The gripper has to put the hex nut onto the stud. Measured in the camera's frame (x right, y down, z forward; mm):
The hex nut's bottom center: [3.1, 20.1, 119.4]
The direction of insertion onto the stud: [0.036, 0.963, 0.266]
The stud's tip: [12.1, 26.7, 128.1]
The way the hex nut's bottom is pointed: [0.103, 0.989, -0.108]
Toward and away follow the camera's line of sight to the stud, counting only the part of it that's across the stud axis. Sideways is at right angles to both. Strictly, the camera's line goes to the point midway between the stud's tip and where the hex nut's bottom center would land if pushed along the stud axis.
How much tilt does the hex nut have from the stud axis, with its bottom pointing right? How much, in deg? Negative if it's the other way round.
5
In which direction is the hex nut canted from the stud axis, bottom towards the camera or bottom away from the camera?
Towards
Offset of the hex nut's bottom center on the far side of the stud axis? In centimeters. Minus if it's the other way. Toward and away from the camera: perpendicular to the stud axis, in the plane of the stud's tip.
-0.7
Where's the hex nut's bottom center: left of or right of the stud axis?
Left
